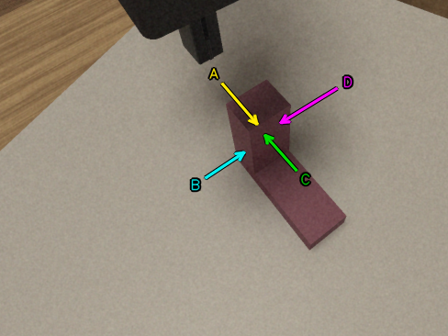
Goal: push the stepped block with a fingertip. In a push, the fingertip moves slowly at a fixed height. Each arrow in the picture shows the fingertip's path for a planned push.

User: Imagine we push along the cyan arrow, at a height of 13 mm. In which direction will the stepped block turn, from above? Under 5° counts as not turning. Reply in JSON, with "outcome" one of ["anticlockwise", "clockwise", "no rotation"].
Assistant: {"outcome": "clockwise"}
